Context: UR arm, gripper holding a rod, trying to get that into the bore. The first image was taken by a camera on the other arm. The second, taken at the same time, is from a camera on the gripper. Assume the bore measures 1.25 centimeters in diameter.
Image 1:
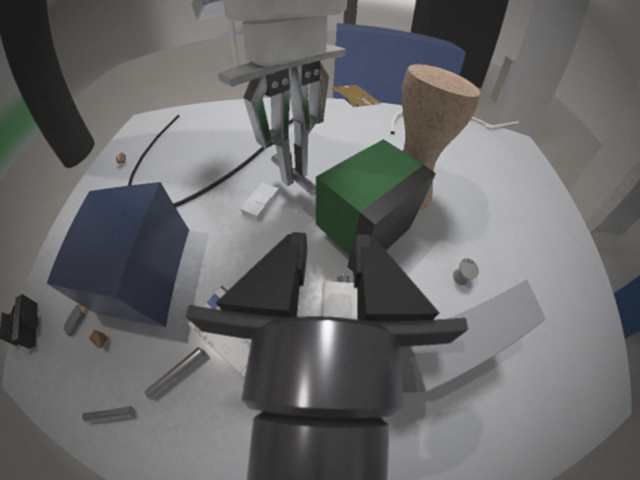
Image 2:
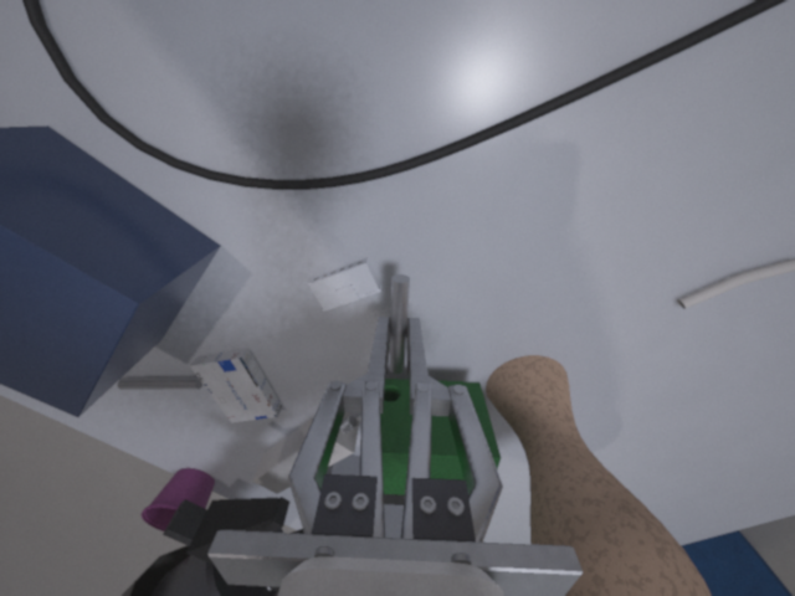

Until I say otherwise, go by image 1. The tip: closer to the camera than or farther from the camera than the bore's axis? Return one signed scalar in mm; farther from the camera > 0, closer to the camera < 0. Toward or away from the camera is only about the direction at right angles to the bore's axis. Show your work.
Image 1: tip at [315, 191], bore at [328, 206]
Image 2: tip at [396, 368], bore at [390, 393]
Let g be the gap along the axis, d the offset away from image 1's camera, and s the offset downward in image 1
s ≈ -2.4 mm
In image 1 it looks 17.1 mm out along the axis: 0.89 g - 0.45 d = 17.1
In image 2 it looks 15.1 mm out along the axis: 0.67 g + 0.62 d + 0.4 s = 15.1
Solving: g = 20.9 mm, d = 3.3 mm
=> 3.3
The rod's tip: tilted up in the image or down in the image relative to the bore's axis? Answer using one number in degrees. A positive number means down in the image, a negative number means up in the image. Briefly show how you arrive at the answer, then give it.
Tip at [315, 191]
50 mm back along its center line: [282, 164]
If it were straight, that would be at [281, 164]
The difference has a component of 0.4 px up in the image
At about 1.01 px/mm, that's 0.4 / 1.01 = 0.4 mm
Its back end leans asin(0.4 / 50) = 0° that way
=> 0
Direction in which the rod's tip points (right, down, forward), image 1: [0.66, 0.63, -0.41]
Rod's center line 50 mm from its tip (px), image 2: [400, 300]
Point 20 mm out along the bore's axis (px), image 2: [390, 370]
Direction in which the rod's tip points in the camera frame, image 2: [-0.03, 0.86, 0.52]
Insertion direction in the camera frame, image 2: [-0.02, 0.86, 0.52]
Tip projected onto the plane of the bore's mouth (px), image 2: [396, 391]
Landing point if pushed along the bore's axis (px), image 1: [331, 205]
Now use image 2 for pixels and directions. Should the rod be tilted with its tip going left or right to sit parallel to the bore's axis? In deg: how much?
0 degrees
